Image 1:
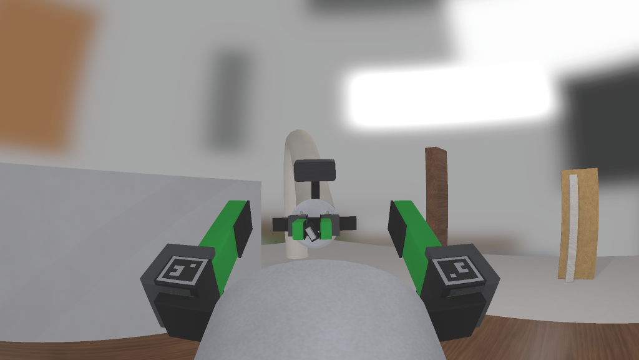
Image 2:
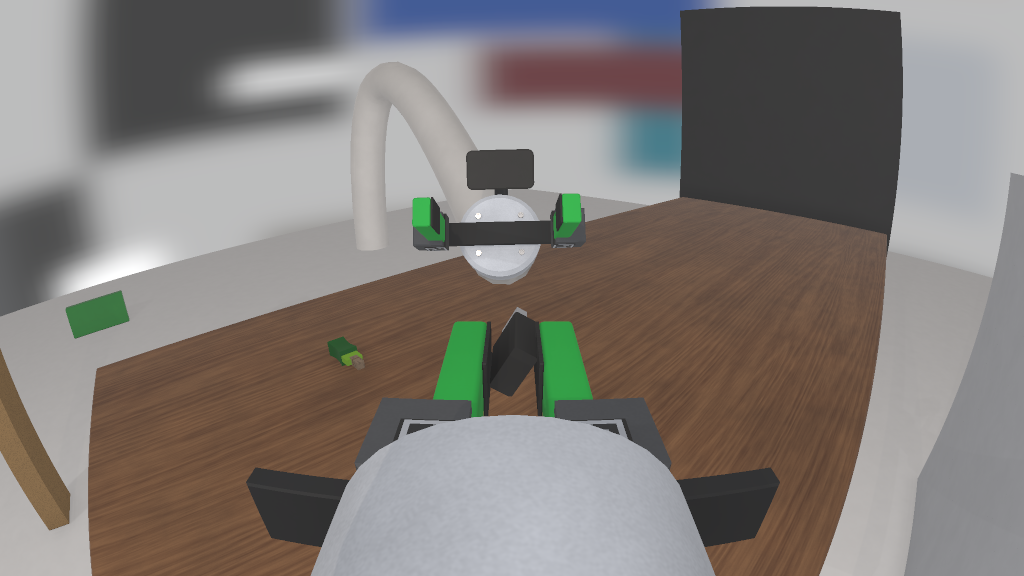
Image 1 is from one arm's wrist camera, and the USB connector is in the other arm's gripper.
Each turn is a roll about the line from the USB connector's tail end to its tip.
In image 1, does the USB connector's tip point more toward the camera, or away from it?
toward
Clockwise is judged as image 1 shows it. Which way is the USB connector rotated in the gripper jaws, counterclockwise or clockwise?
counterclockwise
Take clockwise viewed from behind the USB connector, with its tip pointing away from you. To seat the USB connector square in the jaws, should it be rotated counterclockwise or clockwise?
counterclockwise
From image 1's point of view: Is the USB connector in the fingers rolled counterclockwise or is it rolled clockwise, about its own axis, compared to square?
counterclockwise
